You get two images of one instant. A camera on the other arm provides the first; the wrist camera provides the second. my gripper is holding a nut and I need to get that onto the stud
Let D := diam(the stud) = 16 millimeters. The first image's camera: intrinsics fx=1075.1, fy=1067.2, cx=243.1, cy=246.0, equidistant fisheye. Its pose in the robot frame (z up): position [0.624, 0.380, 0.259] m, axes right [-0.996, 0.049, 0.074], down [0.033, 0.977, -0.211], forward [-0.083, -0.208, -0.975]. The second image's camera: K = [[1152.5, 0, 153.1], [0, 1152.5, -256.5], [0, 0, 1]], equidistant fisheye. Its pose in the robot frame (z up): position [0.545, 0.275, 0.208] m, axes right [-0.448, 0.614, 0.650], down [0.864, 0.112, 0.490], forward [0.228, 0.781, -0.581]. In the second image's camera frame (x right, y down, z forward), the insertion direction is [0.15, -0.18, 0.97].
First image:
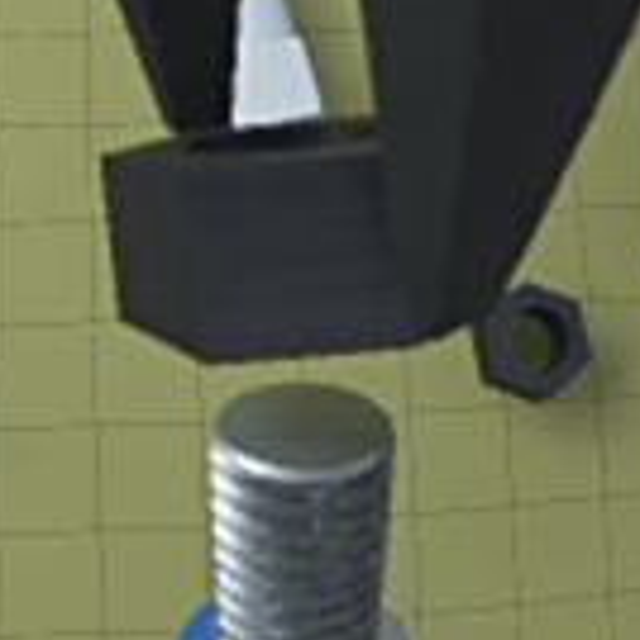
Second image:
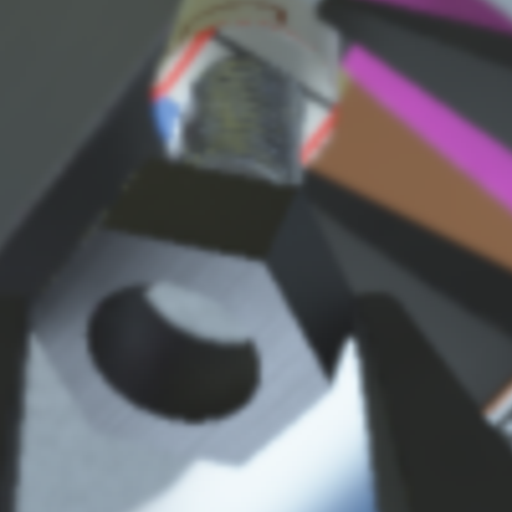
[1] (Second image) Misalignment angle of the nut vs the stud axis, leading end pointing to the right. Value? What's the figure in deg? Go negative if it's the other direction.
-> 11

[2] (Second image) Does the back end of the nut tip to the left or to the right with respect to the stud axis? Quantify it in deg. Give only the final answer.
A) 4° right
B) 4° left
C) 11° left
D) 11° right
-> C

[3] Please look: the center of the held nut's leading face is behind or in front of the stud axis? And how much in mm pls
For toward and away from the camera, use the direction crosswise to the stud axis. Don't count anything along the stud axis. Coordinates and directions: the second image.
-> 0 mm

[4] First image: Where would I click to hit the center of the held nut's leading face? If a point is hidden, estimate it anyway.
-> (305, 308)

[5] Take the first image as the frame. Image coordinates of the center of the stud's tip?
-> (303, 423)

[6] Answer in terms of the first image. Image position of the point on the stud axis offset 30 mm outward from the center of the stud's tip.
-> (311, 65)

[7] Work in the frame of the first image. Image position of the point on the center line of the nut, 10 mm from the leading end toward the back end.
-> (295, 183)

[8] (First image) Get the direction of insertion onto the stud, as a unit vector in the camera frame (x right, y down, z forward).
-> [0.00, 0.93, 0.37]

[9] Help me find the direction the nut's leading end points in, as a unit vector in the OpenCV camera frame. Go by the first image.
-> [0.09, 0.97, 0.21]

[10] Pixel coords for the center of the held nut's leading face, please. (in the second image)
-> (215, 275)

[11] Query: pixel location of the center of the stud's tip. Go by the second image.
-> (225, 217)

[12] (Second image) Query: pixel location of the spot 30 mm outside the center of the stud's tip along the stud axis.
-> (190, 403)

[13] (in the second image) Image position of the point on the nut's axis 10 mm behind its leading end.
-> (184, 334)

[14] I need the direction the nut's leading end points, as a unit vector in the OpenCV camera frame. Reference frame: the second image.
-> [0.33, -0.16, 0.93]

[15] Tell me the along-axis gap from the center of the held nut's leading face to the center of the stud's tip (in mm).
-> 11

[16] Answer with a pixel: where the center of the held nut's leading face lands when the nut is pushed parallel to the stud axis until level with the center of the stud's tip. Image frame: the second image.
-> (226, 218)

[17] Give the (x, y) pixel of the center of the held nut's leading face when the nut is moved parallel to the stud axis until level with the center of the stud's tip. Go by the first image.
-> (302, 424)
